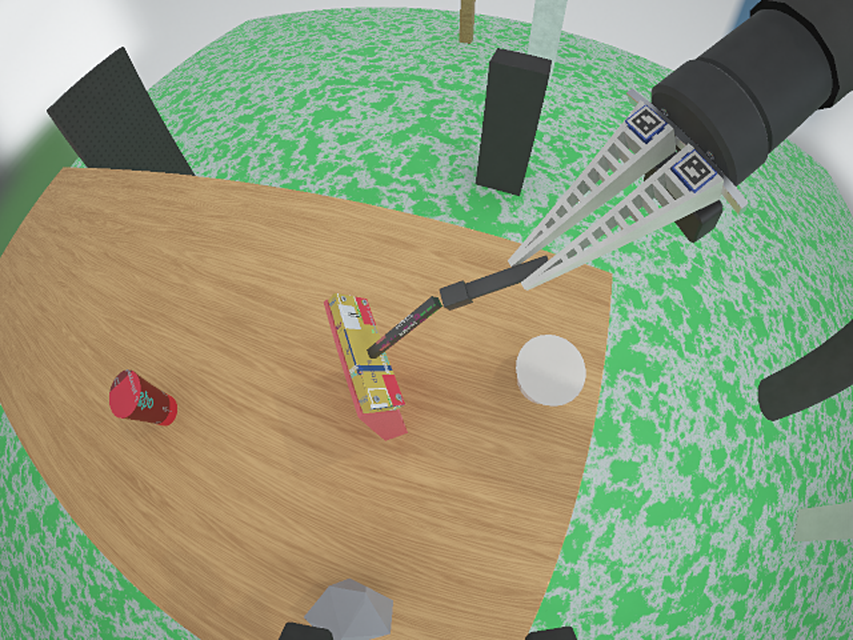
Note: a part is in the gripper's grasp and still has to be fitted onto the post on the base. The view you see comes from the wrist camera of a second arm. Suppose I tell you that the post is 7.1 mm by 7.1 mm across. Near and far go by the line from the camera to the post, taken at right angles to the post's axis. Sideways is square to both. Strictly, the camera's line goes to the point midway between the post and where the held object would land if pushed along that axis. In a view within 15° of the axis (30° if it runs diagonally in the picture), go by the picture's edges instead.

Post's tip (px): (437,301)
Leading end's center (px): (444,300)
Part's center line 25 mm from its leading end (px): (483,286)
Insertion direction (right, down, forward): [-0.67, 0.54, 0.51]
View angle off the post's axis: 63 degrees
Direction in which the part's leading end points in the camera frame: [-0.90, 0.31, 0.32]
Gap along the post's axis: 0.51 cm
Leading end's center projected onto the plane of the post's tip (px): (438,304)
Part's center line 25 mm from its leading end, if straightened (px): (475,275)
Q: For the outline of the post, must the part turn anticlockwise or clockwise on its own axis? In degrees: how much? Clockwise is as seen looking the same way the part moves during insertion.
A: Unclear from this view: somewhere between 8 degrees clockwise and 24 degrees anticlockwise. A closer look or another angle would help.
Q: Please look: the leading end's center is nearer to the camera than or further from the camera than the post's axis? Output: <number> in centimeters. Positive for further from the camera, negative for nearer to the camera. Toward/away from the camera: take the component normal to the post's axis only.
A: -0.17
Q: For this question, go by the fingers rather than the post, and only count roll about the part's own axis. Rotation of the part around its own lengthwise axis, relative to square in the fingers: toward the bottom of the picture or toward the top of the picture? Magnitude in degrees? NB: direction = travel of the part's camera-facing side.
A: Can't tell exactly from this view: somewhere between 18 degrees up and 14 degrees down. A closer look or another angle would help.
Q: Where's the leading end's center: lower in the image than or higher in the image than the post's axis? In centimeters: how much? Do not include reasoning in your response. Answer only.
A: 0.20 cm lower
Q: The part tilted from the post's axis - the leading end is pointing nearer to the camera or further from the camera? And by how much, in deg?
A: 11 degrees nearer
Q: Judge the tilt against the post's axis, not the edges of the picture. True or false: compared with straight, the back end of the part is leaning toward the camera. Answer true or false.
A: false
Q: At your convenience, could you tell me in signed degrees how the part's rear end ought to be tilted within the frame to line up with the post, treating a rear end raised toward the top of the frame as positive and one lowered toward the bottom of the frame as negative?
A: +19°
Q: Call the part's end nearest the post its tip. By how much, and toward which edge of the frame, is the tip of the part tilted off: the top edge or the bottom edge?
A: 19° toward the top edge
